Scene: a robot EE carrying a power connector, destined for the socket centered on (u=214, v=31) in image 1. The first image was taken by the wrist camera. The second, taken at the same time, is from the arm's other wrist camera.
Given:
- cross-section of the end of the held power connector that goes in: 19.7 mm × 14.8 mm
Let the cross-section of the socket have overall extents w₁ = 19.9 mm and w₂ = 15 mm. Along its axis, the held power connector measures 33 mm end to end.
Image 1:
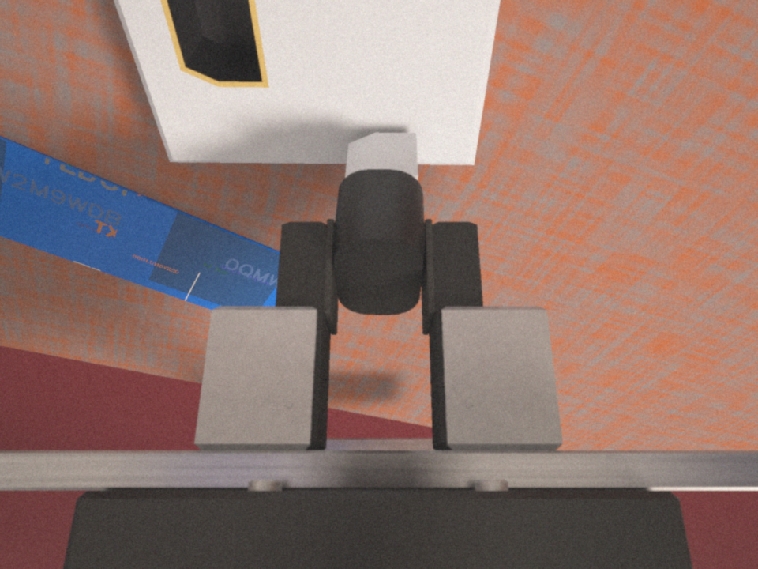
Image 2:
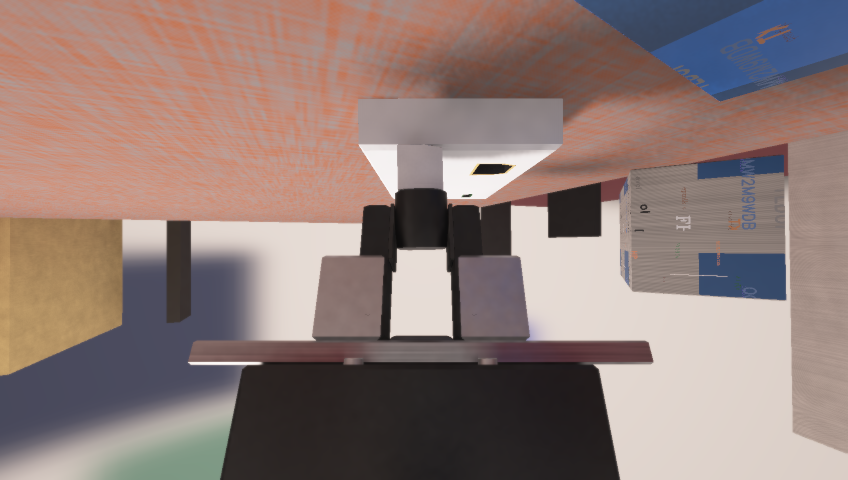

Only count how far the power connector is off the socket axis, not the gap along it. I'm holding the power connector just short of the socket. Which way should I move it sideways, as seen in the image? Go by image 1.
Left.
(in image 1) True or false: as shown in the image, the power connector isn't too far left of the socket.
True
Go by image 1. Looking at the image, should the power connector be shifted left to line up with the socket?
Yes
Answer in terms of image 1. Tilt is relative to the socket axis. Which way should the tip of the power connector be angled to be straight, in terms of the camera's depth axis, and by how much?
Away from the camera, 4°
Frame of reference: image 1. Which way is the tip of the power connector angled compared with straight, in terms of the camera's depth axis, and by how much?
Toward the camera, 4°
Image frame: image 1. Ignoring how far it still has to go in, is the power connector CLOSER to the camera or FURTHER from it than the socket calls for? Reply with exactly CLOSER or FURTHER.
FURTHER
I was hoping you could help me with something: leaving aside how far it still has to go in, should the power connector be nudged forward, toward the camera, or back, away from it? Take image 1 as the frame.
forward
